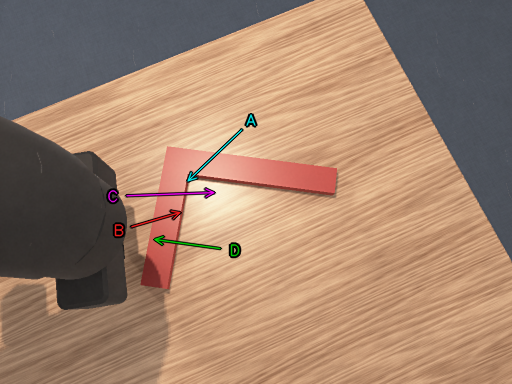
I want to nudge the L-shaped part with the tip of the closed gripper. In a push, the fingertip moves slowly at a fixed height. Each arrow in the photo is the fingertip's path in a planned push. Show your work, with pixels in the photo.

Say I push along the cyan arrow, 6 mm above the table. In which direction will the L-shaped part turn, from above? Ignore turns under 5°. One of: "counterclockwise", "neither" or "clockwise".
Center of mass: [217, 193]
Path: [241, 129] to [188, 180]
Looking along the push, its line passes 28 mm right of the center of mass.
Pushing on the right turns it counterclockwise.
Answer: counterclockwise
